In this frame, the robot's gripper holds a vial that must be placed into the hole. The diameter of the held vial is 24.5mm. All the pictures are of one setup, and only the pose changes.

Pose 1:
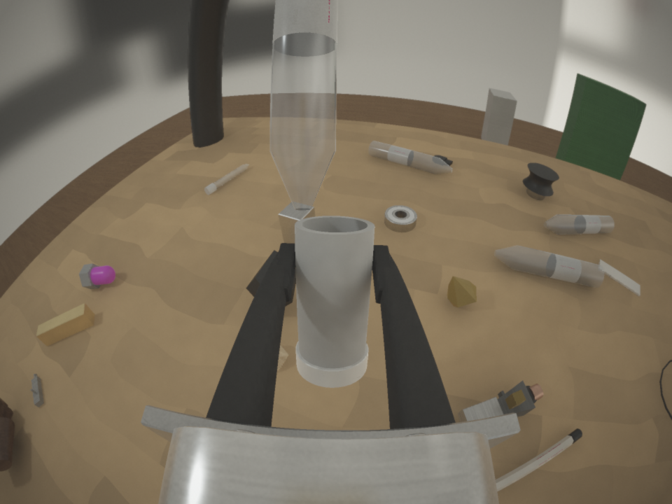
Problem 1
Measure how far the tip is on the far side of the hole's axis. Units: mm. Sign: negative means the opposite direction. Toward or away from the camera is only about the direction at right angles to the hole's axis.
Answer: -3
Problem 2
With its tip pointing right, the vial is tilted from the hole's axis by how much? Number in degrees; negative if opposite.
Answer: 0.5
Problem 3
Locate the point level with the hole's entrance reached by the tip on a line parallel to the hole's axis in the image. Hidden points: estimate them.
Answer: x=302, y=225
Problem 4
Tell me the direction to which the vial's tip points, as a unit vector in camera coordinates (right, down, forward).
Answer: [-0.01, 0.96, 0.27]

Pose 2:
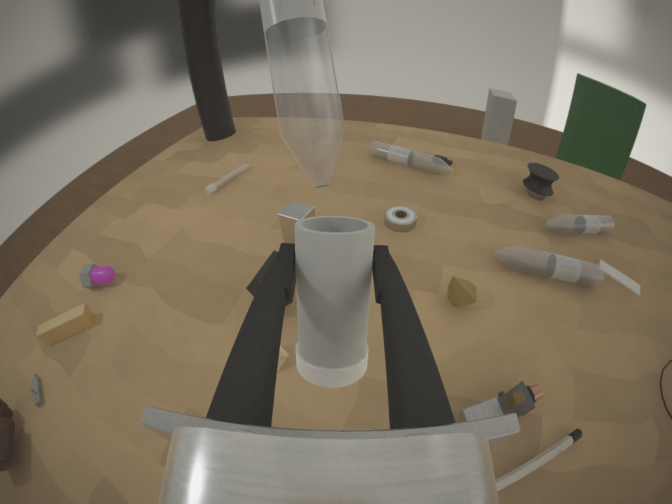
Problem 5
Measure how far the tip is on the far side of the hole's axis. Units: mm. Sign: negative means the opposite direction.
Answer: 2
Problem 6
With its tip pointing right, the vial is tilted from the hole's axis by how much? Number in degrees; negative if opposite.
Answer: 10.3
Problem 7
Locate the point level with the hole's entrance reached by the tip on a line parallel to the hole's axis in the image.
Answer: x=321, y=222
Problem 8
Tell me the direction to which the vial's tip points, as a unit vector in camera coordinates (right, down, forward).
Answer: [0.16, 0.93, 0.34]

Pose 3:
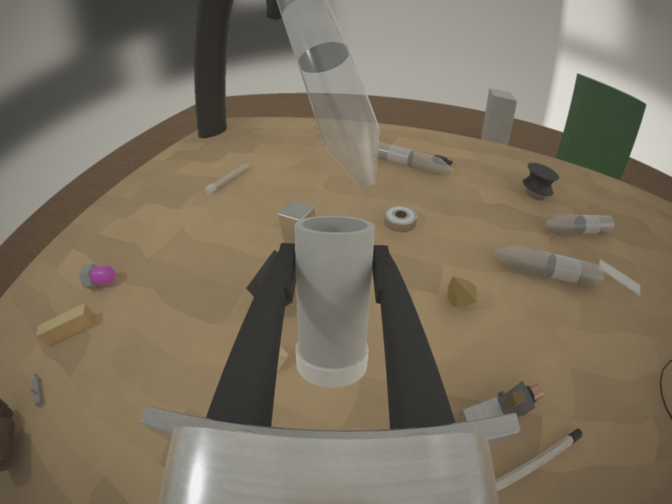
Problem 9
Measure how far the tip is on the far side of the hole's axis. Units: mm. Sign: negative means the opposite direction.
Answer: 8
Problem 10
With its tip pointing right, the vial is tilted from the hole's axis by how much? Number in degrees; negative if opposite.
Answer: 18.8
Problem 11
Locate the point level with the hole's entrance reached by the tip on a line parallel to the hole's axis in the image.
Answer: x=366, y=220
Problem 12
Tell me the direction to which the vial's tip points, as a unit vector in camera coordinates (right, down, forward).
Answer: [0.29, 0.96, 0.05]

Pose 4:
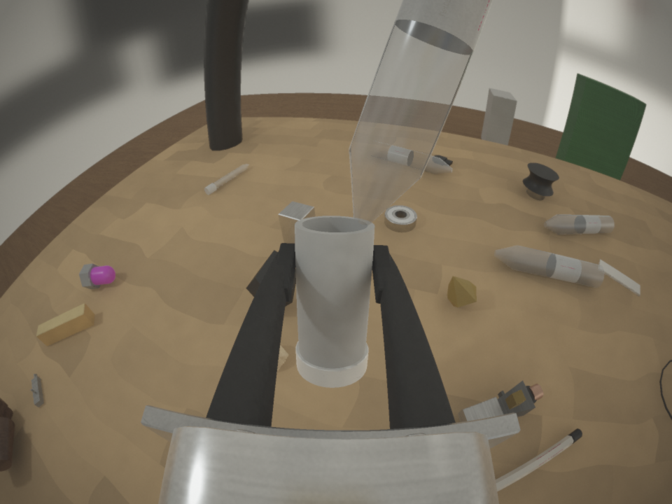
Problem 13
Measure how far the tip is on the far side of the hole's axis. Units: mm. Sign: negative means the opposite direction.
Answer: -15
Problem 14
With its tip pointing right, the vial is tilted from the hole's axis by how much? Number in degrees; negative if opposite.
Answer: -17.0
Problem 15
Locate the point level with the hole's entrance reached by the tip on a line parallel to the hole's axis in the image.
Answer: x=361, y=234
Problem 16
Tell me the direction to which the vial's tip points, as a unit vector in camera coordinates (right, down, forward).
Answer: [-0.30, 0.80, 0.52]

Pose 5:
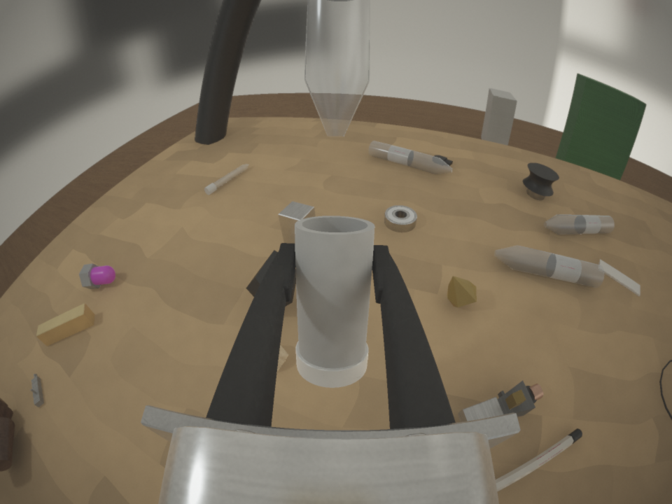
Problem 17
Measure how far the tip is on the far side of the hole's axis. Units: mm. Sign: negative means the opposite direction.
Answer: 0
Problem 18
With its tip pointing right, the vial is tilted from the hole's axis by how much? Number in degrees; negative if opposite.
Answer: 0.0
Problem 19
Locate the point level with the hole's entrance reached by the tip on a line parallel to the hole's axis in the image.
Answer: x=333, y=224
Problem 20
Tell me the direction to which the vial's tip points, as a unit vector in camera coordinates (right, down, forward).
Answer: [-0.02, 0.95, 0.32]

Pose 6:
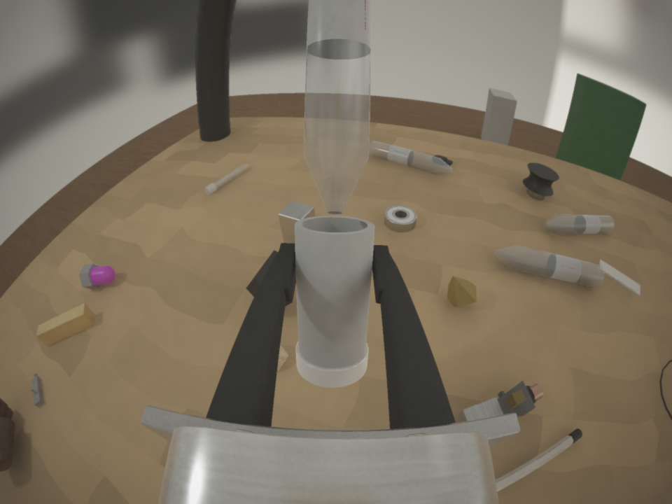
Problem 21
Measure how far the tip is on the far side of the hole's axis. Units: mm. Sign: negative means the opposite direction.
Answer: 0
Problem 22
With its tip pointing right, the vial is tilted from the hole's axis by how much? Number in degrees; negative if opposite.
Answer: 0.0
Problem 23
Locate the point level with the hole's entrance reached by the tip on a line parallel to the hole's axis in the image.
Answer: x=334, y=224
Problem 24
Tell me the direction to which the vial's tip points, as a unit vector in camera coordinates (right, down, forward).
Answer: [-0.02, 0.95, 0.32]

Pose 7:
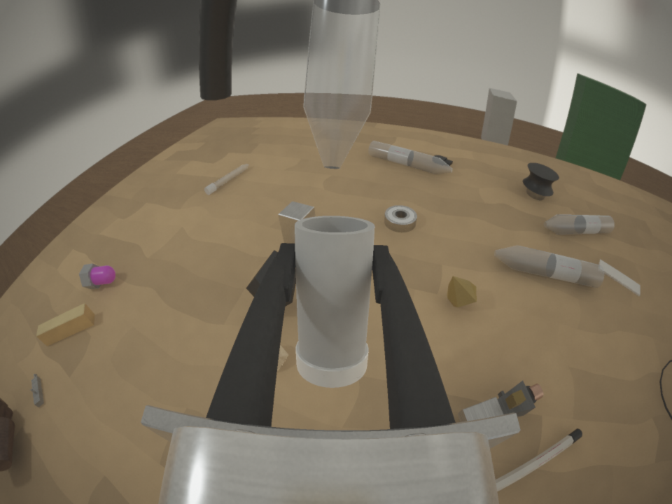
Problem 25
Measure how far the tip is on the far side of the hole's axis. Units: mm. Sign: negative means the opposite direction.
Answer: -1
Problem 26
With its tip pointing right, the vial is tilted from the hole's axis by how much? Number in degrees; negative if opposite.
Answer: -3.6
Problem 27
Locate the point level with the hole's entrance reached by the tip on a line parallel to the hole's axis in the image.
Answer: x=330, y=224
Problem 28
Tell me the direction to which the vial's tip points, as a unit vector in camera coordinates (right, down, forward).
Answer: [-0.09, 0.90, 0.42]

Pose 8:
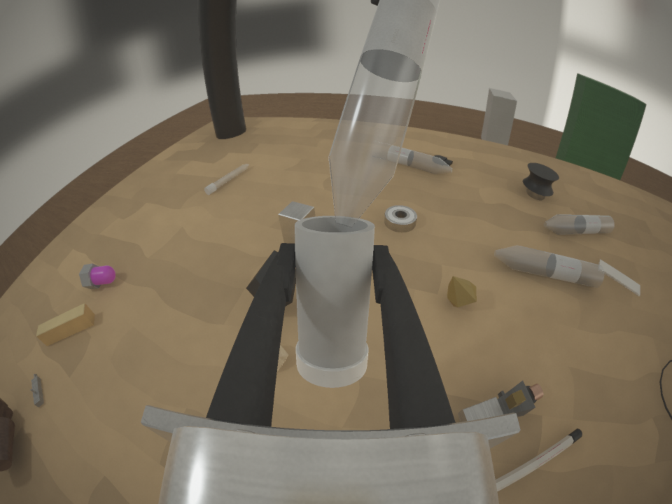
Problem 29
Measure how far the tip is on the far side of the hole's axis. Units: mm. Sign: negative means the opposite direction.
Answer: -10
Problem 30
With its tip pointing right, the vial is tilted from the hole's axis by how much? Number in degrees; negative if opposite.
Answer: -14.9
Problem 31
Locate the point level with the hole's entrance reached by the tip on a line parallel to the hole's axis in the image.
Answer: x=343, y=230
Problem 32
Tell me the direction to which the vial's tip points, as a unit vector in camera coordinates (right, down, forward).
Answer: [-0.28, 0.95, 0.15]
